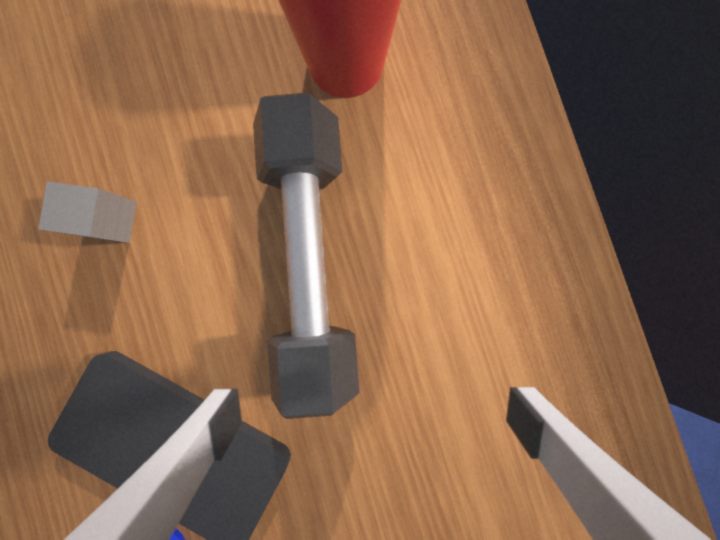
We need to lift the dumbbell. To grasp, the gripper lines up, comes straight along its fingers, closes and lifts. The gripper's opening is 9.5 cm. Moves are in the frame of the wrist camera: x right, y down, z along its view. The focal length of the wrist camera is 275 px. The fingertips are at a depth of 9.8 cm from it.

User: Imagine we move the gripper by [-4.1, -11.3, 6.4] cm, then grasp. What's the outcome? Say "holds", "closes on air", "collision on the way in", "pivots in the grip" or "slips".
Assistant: slips

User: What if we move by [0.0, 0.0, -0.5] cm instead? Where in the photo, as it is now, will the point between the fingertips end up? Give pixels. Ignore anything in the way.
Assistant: [373, 411]

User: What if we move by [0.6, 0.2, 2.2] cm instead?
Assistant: [384, 384]

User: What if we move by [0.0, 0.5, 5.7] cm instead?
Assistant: [368, 364]

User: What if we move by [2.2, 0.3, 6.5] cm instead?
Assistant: [404, 356]

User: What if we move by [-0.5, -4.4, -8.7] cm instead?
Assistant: [343, 373]

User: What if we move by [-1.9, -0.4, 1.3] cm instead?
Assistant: [323, 378]

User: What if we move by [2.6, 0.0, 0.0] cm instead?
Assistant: [445, 404]

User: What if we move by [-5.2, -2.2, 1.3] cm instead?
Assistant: [242, 334]
